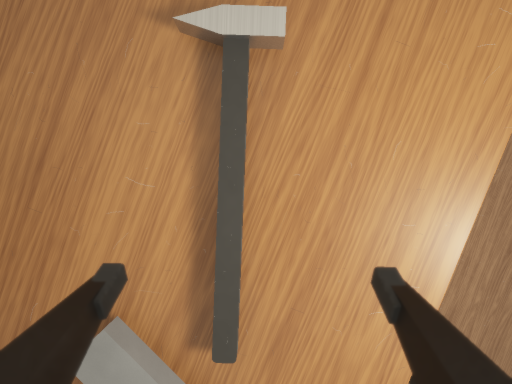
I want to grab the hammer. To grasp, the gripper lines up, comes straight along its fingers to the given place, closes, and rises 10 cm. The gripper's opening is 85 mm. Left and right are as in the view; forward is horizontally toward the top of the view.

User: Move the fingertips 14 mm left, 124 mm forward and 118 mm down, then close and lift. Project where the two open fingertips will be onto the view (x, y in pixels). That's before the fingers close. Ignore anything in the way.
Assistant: [177, 55] and [293, 56]

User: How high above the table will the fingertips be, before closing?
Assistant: 10 mm

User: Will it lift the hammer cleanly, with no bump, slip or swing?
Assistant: Yes.

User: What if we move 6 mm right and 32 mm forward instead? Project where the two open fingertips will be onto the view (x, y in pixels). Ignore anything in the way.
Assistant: [143, 180] and [391, 183]

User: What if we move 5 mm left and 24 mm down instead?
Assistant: [139, 254] and [338, 257]
